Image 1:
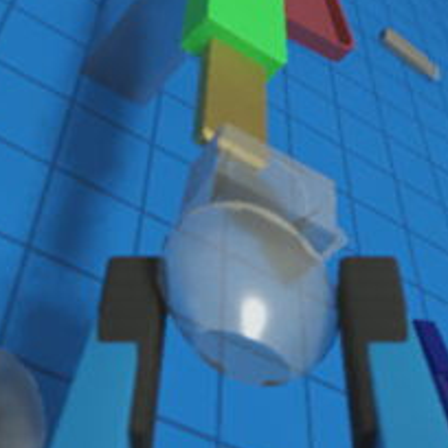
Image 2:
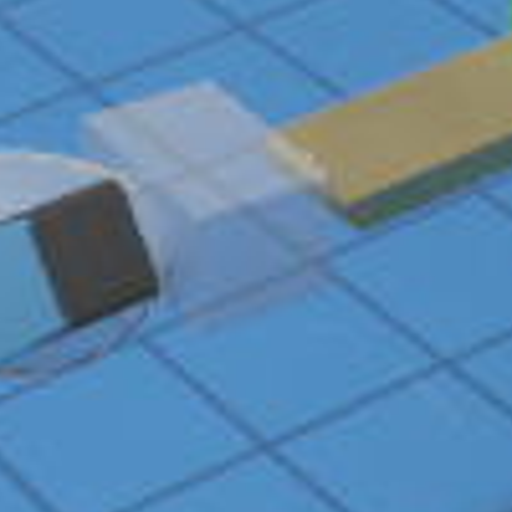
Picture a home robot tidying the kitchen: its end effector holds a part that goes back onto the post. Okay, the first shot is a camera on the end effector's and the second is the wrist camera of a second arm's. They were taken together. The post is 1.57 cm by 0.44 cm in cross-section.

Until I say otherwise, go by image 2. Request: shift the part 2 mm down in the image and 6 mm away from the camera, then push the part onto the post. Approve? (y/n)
No. Swing the part's tail end 5° down in the image and 4° towards the camera, pivoting on its leading end. Roll it 6° clockwise, as seen from its tail end. Then make that move, and guide it straight on.
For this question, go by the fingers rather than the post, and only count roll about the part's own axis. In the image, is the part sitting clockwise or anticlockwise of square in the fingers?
clockwise
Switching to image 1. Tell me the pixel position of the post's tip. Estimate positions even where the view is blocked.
(230, 156)
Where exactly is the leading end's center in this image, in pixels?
(262, 175)
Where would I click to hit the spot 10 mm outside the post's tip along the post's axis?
(228, 192)
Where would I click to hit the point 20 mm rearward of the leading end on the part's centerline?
(254, 250)
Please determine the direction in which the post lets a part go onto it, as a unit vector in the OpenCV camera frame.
[0.00, -0.53, 0.85]
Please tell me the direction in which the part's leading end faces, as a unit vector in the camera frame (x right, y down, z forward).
[0.08, -0.45, 0.89]
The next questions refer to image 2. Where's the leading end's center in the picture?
(269, 183)
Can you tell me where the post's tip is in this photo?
(306, 185)
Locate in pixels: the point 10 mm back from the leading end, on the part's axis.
(181, 211)
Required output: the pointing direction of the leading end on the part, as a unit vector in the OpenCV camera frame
[0.90, -0.31, 0.32]
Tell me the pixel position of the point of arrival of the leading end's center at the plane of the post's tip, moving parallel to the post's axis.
(329, 159)
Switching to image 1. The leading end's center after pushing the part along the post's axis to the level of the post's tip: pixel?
(261, 149)
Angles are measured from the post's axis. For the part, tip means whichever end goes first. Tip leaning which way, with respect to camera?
Away from the camera.
